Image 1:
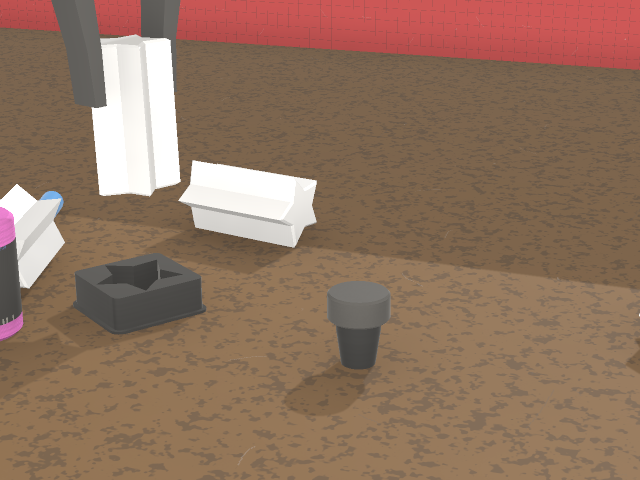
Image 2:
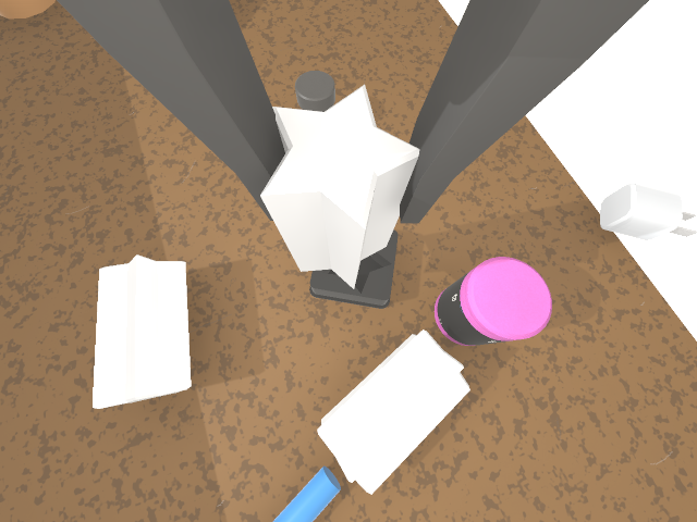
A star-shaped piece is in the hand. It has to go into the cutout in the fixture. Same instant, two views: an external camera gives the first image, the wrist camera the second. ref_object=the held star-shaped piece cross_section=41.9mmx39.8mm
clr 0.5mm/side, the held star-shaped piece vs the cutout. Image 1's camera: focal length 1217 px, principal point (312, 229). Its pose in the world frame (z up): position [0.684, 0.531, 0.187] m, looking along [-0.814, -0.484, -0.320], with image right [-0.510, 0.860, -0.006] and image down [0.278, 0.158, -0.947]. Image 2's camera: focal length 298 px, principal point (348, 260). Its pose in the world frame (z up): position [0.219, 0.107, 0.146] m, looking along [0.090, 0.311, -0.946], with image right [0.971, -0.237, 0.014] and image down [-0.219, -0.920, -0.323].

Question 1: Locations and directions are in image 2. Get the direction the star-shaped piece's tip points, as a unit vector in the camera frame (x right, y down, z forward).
[-0.02, 0.29, 0.96]
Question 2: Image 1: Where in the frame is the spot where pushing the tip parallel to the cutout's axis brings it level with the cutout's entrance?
(140, 265)
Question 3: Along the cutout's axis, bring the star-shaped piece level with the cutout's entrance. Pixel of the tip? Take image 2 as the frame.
(340, 271)
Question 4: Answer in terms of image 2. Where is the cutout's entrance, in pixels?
(355, 257)
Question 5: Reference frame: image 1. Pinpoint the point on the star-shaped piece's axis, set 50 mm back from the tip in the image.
(128, 88)
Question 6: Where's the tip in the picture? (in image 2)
(340, 246)
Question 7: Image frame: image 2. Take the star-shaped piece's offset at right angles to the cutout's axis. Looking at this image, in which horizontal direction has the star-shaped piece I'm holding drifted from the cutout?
To the left.
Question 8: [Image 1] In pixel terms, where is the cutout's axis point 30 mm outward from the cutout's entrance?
(134, 217)
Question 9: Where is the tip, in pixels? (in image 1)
(136, 187)
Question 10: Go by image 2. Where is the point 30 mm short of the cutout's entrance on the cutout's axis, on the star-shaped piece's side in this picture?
(357, 238)
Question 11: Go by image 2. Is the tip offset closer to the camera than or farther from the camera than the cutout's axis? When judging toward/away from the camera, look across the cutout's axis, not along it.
Closer
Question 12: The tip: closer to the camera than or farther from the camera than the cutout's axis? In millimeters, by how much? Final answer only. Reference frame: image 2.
Closer, 9.4 mm
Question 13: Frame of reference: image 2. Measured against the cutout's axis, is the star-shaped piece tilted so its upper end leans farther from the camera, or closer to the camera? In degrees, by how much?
Closer, 2°
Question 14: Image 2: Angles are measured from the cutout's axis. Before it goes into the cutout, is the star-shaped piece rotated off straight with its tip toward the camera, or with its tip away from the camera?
It's rotated with its tip away from the camera.
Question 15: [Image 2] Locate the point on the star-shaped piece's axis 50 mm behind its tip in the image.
(338, 194)
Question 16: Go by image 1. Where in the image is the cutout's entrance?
(137, 274)
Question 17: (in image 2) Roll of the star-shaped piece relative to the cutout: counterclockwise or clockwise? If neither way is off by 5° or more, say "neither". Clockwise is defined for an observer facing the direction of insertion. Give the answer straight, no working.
Counterclockwise
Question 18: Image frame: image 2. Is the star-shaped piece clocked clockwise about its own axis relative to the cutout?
No
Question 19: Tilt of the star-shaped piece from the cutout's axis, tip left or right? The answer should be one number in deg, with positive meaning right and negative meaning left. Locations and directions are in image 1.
2
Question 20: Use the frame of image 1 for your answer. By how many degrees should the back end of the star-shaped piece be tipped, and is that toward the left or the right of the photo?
2°, toward the right.
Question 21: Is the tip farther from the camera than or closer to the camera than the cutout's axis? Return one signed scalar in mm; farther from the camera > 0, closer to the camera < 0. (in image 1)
12.6
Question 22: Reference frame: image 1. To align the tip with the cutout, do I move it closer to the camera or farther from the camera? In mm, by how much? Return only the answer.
Closer, 12.6 mm
